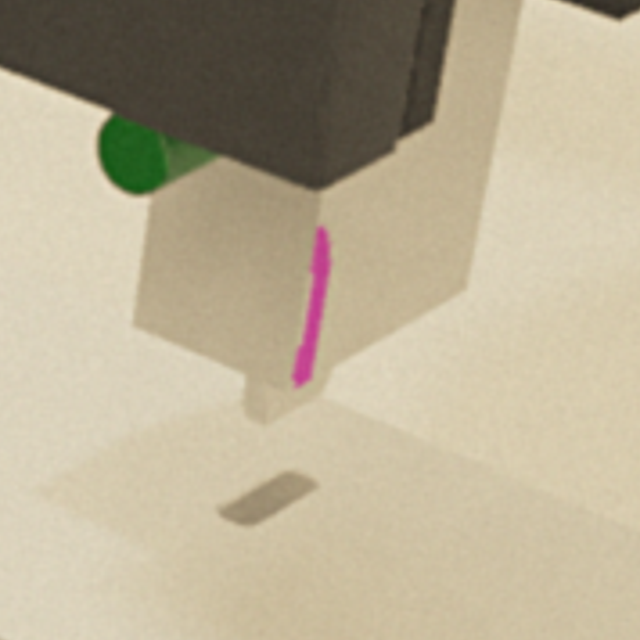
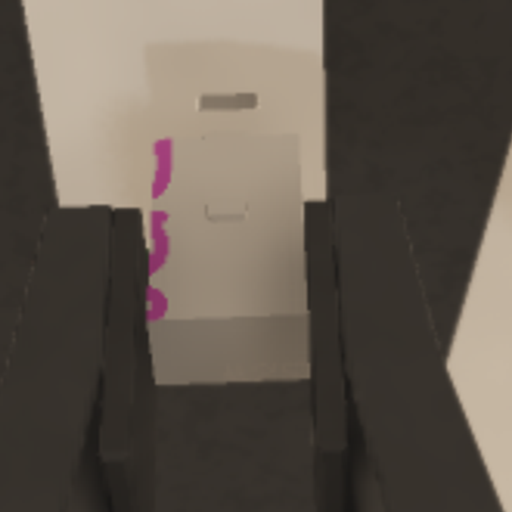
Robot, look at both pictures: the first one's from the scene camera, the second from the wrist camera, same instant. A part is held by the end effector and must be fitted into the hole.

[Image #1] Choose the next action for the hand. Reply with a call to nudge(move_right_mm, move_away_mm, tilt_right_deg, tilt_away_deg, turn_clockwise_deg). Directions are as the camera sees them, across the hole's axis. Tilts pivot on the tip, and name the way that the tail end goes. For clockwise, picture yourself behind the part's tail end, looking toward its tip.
nudge(0.0, 0.0, 0, 0, 0)

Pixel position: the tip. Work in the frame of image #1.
(284, 405)

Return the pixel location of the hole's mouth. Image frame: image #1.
(268, 496)

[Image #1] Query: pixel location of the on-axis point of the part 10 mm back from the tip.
(317, 206)

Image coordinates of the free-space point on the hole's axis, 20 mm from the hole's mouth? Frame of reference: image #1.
(335, 98)

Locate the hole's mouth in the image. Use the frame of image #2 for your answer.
(228, 103)

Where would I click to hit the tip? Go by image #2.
(228, 135)

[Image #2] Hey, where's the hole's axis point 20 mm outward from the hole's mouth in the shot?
(229, 245)

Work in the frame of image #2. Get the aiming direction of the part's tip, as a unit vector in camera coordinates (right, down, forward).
[-0.04, -0.72, 0.69]

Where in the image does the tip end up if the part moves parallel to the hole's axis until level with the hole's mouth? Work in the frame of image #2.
(228, 103)

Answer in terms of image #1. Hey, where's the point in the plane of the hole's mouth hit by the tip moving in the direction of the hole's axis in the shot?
(268, 496)
